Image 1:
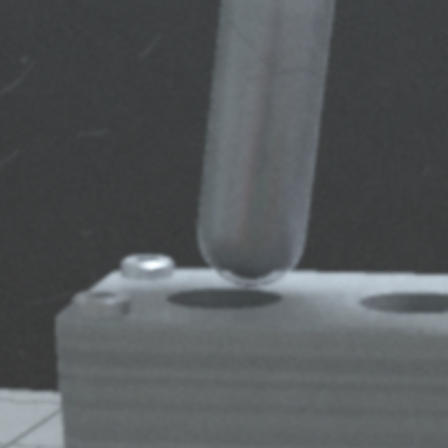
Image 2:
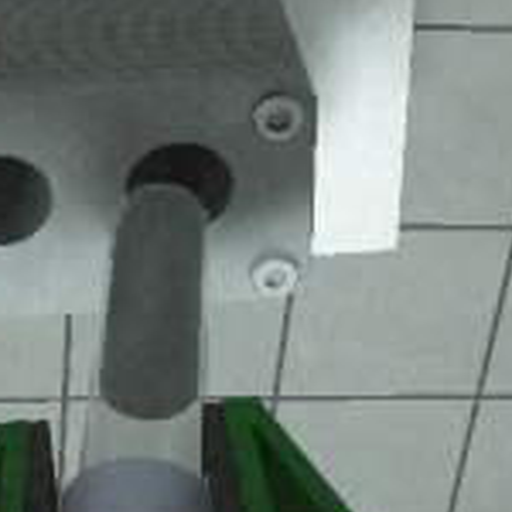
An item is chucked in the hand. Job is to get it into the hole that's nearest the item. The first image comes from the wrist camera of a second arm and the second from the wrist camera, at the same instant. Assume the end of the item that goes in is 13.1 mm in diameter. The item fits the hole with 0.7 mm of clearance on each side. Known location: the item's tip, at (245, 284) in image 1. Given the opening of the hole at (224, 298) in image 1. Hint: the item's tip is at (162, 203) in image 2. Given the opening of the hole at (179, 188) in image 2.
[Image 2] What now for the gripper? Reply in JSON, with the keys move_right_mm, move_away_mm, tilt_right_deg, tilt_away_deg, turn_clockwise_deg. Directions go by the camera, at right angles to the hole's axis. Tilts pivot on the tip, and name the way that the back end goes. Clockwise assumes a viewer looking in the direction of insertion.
{"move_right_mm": 2.6, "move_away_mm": -0.8, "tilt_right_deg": 8, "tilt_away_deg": -2, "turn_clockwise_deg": 0}
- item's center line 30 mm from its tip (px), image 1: (274, 32)
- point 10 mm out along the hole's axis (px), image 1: (222, 215)
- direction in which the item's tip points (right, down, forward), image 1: [-0.15, 0.94, 0.32]
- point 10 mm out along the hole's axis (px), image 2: (187, 233)
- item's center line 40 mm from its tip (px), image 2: (144, 434)
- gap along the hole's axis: 2 mm
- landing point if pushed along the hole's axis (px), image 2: (161, 197)
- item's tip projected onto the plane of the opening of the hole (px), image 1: (245, 296)
